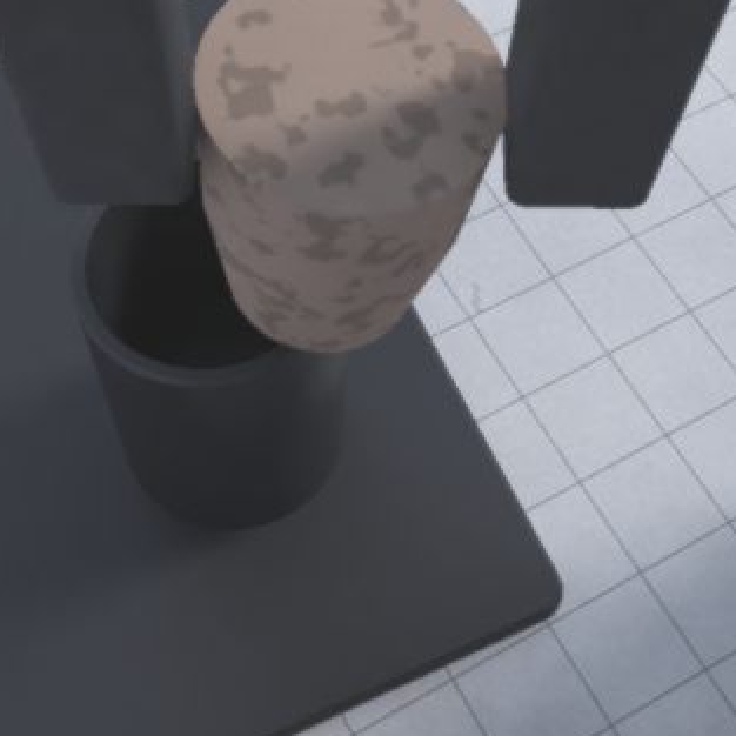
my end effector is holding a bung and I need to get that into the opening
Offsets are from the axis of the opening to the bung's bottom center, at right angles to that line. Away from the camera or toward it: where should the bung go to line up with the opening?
Away from it
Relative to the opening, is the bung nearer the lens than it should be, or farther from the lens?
Nearer
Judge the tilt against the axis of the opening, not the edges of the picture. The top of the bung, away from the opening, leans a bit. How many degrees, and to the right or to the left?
5° to the right
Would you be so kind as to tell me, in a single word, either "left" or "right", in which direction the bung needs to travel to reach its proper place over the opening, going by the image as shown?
left
